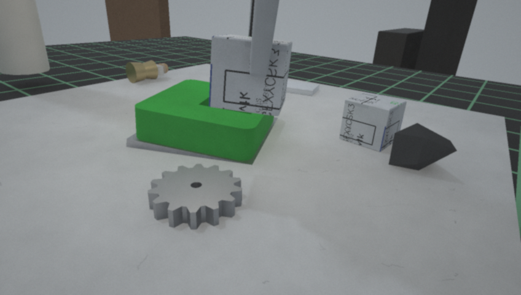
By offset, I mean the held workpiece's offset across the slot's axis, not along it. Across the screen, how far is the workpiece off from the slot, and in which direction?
11.4 mm to the right
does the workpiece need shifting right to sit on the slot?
no
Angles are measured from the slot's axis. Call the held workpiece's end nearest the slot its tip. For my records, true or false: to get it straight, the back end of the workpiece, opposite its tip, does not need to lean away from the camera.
True
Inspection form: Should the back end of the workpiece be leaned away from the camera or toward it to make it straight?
The back end should be leaned 4° toward the camera.
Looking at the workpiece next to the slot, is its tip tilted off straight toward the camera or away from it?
Its tip is tilted off toward the camera.
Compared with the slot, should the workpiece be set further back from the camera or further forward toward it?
Further back
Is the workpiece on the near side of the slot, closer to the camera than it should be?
Yes
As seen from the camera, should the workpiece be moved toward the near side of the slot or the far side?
far
